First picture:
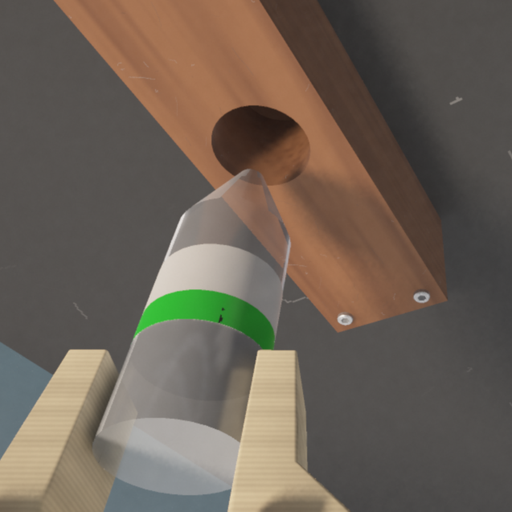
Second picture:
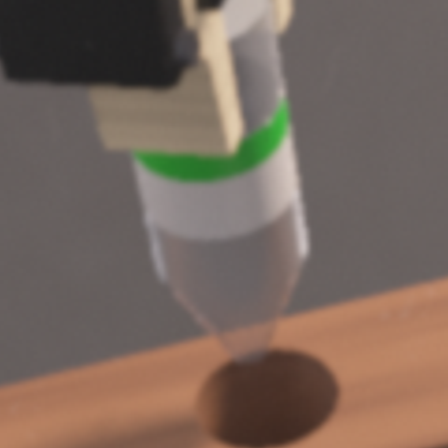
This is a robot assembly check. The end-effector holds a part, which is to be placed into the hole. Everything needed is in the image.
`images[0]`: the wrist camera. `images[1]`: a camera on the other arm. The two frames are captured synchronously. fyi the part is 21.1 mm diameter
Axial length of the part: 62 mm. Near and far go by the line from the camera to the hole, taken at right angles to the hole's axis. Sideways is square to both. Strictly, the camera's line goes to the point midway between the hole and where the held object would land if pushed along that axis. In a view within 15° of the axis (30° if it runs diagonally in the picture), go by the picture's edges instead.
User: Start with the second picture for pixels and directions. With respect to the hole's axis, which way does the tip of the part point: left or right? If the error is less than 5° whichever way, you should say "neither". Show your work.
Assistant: Tip at [249, 350]
30 mm back along its center line: [220, 193]
If it were straight, that would be at [218, 191]
The difference has a component of 2.1 px right
At about 7.3 px/mm, that's 2.1 / 7.3 = 0.3 mm
Its back end leans asin(0.3 / 30) = 1° that way, so its tip points left
Answer: neither
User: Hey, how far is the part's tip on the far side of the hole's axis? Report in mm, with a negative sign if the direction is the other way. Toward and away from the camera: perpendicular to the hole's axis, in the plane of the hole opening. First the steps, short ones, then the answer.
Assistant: The second picture: tip at [249, 350], hole at [267, 398]
The first picture: tip at [251, 179], hole at [261, 147]
Let g be the gap along the axis, d the offset away from the second picture's camera, and s the offset to the right in the second picture
s ≈ -1.3 mm
In the second picture it looks 7.4 mm out along the axis: 0.72 g + 0.69 d = 7.4
In the first picture it looks -0.1 mm across the axis (right is positive): -0.74 d - 0.67 s = -0.1
Solving: g = 9.0 mm, d = 1.3 mm
Answer: 1.3
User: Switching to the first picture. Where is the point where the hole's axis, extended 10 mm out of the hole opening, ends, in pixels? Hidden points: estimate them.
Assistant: [253, 175]
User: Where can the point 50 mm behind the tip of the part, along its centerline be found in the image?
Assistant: [194, 384]
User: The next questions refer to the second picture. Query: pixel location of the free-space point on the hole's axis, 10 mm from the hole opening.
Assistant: [257, 349]
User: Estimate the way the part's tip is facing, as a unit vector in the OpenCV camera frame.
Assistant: [0.07, 0.76, 0.65]
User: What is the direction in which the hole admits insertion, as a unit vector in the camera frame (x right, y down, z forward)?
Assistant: [0.09, 0.77, 0.63]
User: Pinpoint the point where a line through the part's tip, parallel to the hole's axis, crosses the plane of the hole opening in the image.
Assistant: [257, 393]
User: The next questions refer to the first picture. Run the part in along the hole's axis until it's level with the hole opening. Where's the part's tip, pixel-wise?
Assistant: [258, 153]
